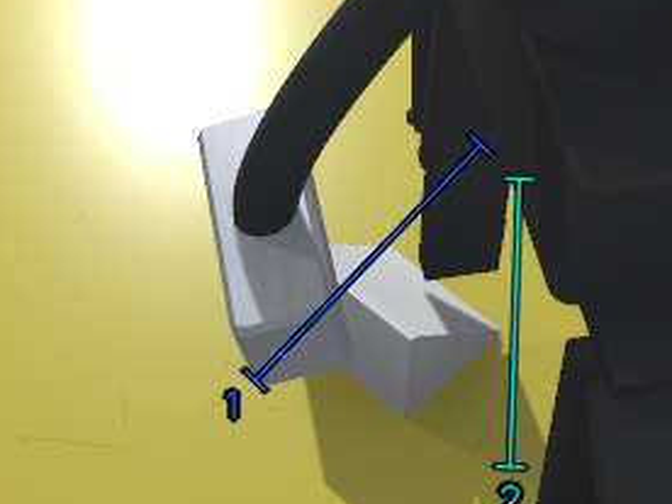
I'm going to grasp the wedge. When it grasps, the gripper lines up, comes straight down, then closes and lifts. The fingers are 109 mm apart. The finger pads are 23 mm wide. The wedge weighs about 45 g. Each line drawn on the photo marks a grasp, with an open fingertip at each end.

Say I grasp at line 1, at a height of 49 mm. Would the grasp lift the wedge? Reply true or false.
false
